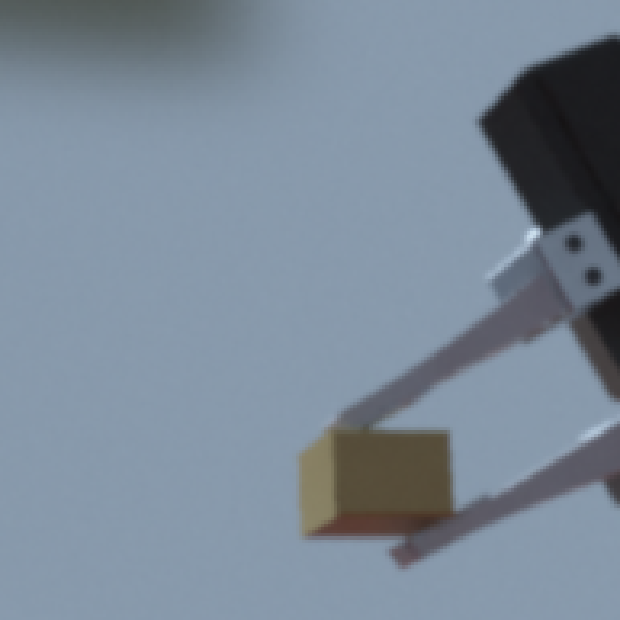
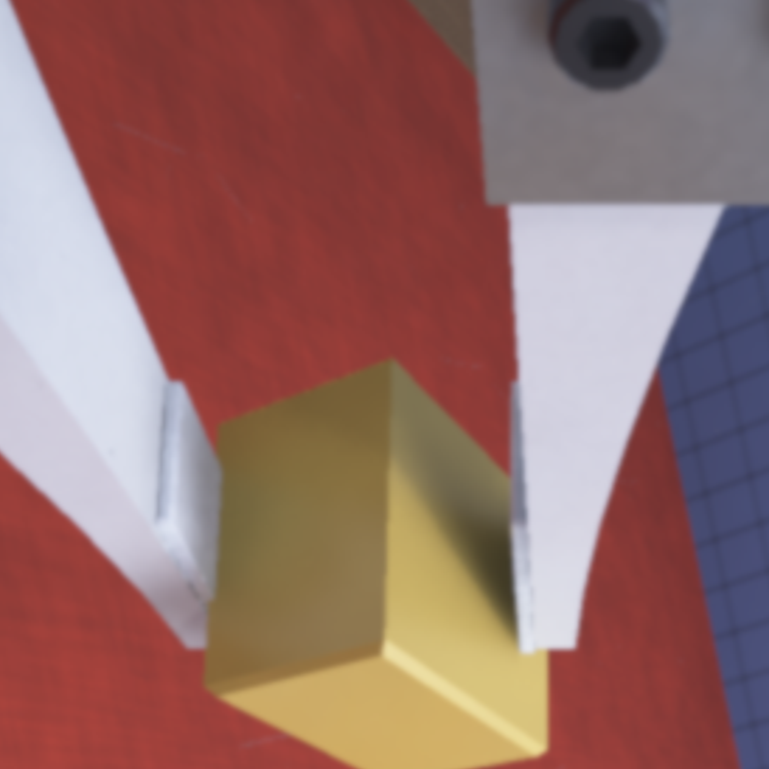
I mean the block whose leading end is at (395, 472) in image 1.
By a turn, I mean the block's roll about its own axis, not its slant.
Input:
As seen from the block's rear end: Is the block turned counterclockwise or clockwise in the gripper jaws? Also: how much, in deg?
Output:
28° counterclockwise
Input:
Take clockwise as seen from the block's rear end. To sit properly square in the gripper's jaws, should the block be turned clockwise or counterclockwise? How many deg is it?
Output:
28° clockwise
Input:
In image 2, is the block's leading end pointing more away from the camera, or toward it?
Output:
Away
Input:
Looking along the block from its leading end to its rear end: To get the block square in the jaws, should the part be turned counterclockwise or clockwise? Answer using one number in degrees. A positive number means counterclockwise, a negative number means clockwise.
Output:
28
